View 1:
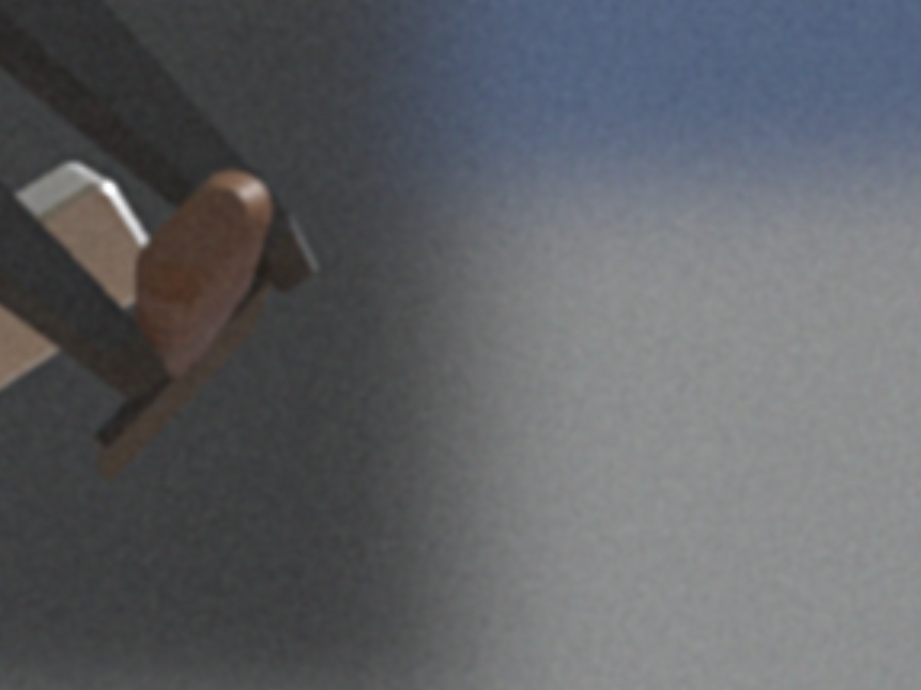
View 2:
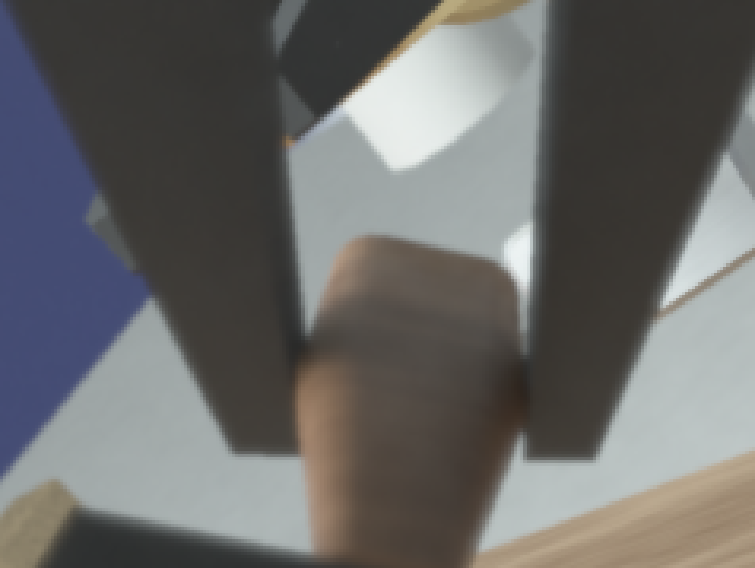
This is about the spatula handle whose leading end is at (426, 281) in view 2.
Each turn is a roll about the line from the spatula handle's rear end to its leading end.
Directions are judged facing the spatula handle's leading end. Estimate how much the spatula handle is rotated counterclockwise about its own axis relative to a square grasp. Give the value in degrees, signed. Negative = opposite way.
+11
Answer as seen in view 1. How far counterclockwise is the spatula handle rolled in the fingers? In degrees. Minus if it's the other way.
+11
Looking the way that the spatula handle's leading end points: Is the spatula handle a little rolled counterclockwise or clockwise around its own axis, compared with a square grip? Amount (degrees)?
clockwise, 11°
